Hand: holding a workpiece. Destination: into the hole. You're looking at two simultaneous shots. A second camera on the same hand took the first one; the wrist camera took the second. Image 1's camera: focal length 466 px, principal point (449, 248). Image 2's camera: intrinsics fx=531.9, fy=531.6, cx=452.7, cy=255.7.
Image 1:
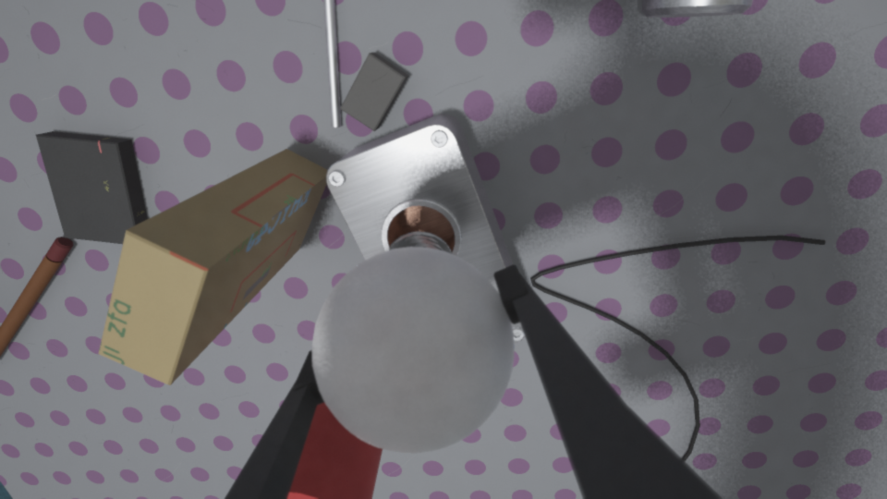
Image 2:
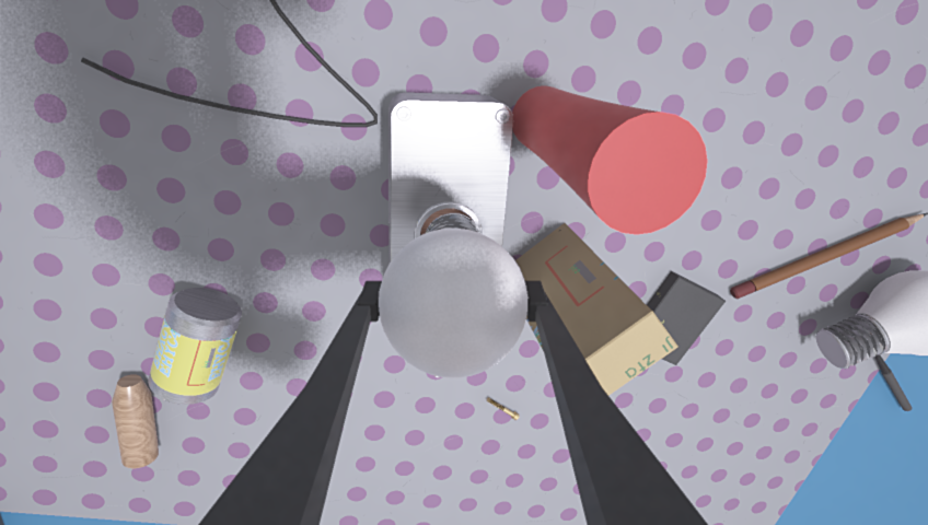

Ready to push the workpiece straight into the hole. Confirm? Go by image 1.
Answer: Not yet. Swing the workpiece's rear end 6° left and 6° farther from the camera, pivoting on its leading end. Shift the workpiece 2.9 mm left and 2.8 mm closer to the camera. Then slide it straight in.
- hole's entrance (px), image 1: (420, 238)
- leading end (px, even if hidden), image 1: (420, 263)
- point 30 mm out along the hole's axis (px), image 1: (407, 272)
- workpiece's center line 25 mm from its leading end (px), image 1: (418, 292)
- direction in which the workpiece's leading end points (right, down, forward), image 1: [-0.04, -0.34, 0.94]
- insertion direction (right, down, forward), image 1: [0.09, -0.40, 0.91]
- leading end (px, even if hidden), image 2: (453, 239)
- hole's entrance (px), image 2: (449, 236)
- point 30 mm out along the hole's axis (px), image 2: (458, 262)
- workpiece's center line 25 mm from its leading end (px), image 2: (453, 263)
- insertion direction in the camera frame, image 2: [-0.14, -0.40, 0.91]
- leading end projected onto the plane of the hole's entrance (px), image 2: (448, 228)
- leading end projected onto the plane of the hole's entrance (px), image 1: (425, 247)
